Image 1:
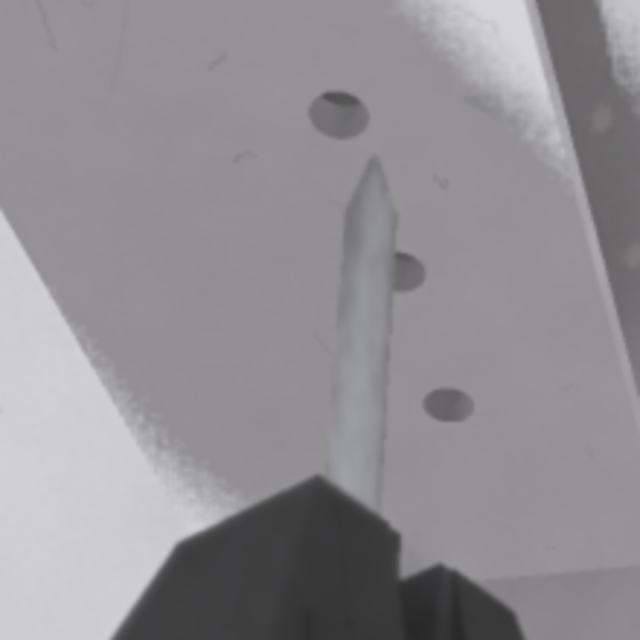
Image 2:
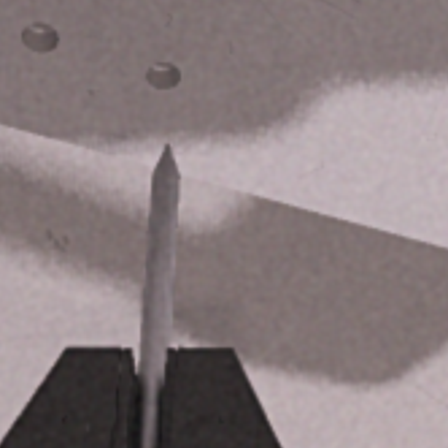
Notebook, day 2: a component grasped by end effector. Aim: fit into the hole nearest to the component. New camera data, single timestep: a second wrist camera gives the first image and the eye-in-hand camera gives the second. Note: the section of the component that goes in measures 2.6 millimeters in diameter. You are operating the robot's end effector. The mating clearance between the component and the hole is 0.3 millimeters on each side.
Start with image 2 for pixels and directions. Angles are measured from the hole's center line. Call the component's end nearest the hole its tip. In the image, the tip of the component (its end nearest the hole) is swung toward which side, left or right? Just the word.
right
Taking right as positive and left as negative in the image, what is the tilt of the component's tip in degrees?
4°
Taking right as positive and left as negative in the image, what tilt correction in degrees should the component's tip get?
-4°
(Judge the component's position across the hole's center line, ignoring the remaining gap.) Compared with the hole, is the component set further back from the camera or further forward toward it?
Further back
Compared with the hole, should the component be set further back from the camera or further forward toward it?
Further forward
